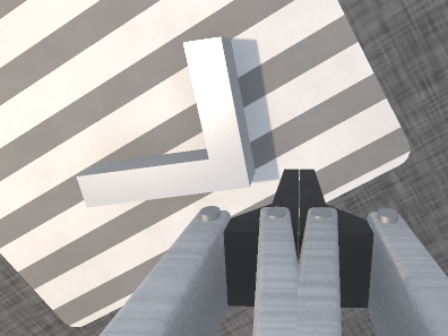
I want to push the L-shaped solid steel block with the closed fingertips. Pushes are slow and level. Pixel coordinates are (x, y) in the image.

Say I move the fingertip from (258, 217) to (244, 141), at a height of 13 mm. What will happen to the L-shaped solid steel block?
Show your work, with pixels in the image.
In the image, it goes mostly up.
The center of mass is at (189, 145).
The push's line passes right of the center of mass.
Pushing up, right of the center of mass, turns it counterclockwise.
Answer: It slides, and turns counterclockwise by about 25° (seen from above).
